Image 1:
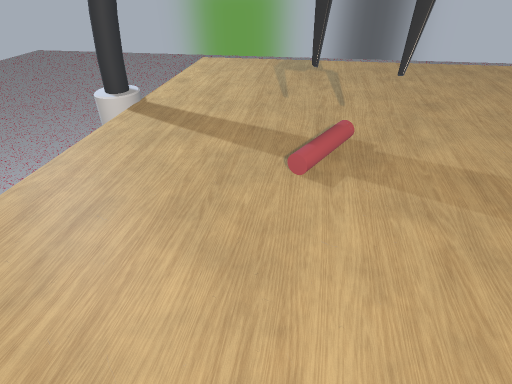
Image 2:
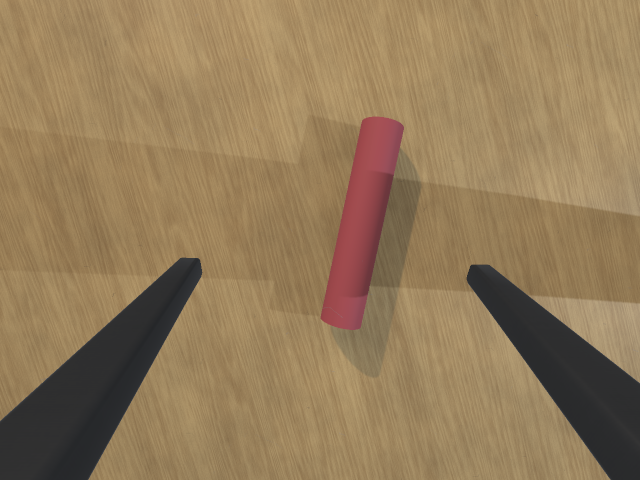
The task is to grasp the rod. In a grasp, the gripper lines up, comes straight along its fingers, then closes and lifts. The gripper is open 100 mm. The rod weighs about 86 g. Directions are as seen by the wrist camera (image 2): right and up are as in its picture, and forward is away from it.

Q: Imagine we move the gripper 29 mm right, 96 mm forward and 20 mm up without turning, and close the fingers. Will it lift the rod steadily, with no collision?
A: Yes.

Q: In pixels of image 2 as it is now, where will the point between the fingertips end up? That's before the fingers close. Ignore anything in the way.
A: (370, 227)

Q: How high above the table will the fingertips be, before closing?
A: 19 mm

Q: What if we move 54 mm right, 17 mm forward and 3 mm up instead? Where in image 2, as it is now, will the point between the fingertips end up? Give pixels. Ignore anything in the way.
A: (459, 259)

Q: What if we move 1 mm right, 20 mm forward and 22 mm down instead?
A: (337, 315)

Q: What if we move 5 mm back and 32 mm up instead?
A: (337, 182)

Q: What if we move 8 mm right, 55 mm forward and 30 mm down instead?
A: (346, 313)
